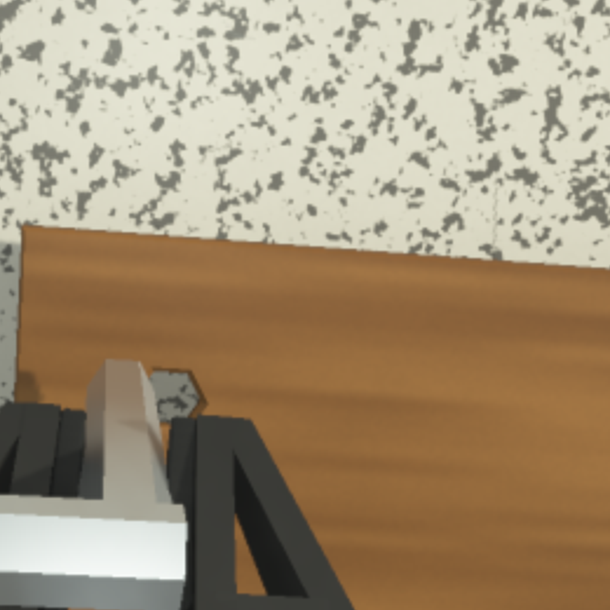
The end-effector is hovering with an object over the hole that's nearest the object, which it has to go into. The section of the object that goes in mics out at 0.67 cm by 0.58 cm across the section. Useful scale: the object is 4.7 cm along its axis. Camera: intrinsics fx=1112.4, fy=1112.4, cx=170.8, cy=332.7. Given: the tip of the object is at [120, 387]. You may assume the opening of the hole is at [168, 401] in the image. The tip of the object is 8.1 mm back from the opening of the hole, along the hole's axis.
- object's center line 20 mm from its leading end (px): [122, 444]
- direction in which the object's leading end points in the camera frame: [-0.05, -0.19, 0.98]
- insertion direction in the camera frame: [-0.03, -0.28, 0.96]
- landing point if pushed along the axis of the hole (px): [121, 362]

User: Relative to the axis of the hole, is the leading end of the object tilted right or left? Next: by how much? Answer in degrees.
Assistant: 1.5° left

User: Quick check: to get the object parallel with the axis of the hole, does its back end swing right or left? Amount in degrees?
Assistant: 1.5° left

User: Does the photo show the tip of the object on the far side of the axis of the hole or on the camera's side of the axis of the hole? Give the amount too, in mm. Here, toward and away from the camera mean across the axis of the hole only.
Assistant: 4.6 mm to the camera's side

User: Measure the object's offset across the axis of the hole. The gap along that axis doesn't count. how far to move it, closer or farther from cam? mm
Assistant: farther, 4.6 mm

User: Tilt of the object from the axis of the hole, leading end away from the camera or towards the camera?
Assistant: away

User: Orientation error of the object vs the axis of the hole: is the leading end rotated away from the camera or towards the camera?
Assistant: away

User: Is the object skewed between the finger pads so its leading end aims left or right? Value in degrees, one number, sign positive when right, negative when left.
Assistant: -2.0
